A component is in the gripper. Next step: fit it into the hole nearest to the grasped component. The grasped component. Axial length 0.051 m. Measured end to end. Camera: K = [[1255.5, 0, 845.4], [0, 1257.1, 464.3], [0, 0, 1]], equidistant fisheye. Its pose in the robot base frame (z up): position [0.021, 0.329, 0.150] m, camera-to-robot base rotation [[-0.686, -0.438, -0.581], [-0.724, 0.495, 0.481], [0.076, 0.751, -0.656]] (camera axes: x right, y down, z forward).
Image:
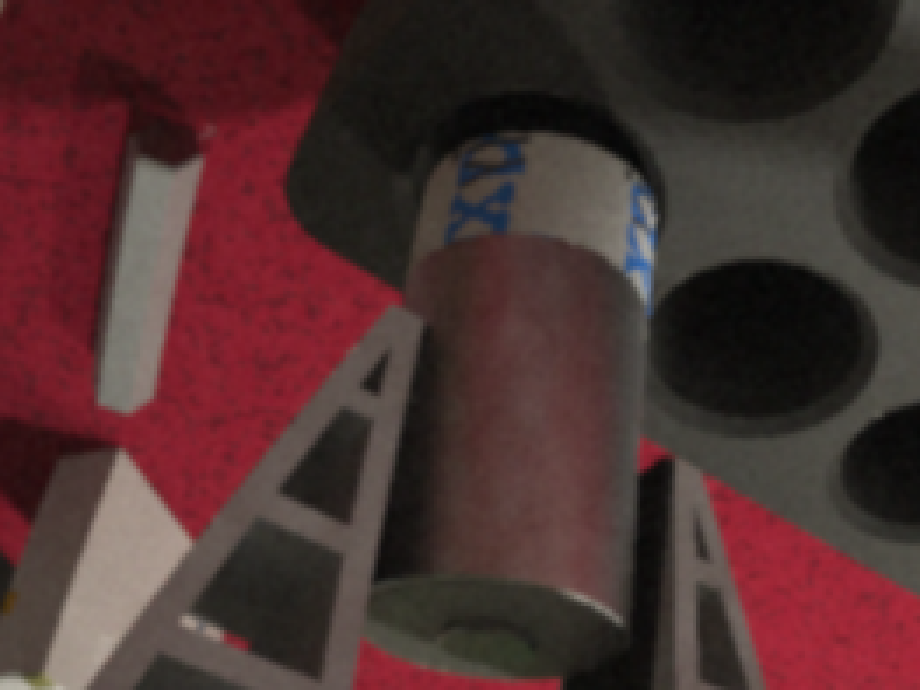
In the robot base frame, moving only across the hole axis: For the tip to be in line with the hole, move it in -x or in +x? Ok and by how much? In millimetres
0.1 mm +x

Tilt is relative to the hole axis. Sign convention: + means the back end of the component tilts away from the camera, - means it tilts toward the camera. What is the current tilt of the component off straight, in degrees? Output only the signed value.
+12

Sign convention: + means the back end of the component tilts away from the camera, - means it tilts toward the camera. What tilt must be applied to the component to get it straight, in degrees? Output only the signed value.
-12

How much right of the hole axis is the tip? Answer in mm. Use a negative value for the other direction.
1.4

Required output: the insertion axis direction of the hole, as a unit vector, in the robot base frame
[0.00, 0.00, -1.00]

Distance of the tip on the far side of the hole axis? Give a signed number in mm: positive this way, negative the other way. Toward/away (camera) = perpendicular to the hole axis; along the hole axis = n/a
-2.4

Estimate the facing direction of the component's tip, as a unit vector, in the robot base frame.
[0.12, -0.18, -0.98]
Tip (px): [539, 211]
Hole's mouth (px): [528, 203]
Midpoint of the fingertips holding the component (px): [515, 425]
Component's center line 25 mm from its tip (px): [513, 401]
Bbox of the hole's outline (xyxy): [409, 100, 649, 294]
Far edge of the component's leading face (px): [526, 279]
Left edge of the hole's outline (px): [409, 184]
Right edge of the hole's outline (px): [647, 223]
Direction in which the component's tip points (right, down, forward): [-0.03, -0.87, 0.49]
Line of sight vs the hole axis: 37°
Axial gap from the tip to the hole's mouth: 4.2 mm
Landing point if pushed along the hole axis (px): [543, 188]
